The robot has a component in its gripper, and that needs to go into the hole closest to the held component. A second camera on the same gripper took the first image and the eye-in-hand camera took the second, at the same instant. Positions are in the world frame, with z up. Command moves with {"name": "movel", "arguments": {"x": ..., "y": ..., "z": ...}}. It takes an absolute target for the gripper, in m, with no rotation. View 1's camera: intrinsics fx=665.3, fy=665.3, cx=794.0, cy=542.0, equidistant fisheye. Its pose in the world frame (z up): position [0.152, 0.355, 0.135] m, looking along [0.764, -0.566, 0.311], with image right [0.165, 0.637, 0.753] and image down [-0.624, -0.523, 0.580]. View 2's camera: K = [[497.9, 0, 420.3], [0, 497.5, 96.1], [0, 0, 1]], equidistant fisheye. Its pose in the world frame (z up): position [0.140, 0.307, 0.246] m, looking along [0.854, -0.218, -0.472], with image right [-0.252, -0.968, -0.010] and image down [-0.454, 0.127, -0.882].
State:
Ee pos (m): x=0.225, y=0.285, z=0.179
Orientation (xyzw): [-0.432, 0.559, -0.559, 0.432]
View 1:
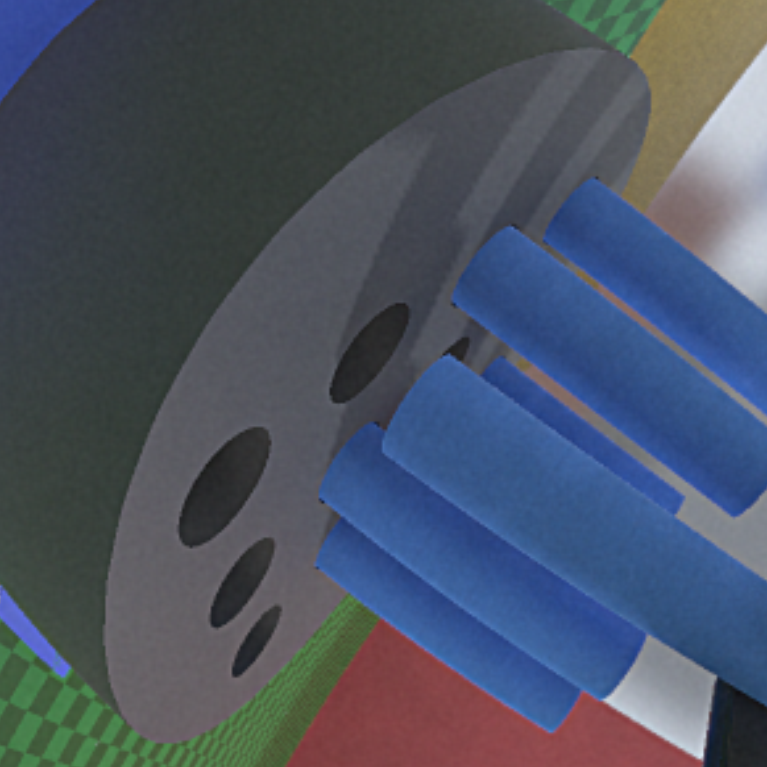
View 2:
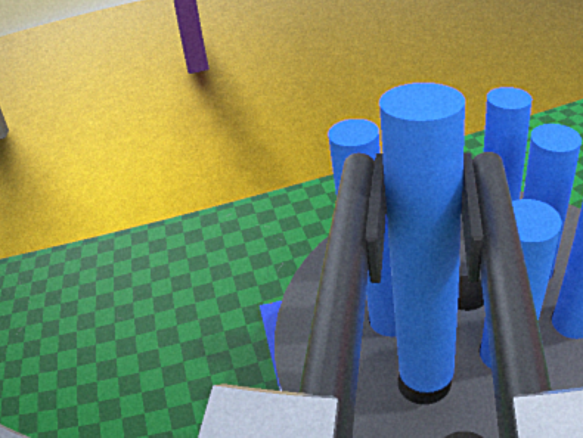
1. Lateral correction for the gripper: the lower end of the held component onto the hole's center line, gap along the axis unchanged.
{"name": "movel", "arguments": {"x": 0.227, "y": 0.285, "z": 0.179}}
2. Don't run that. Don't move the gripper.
{"name": "movel", "arguments": {"x": 0.225, "y": 0.285, "z": 0.179}}
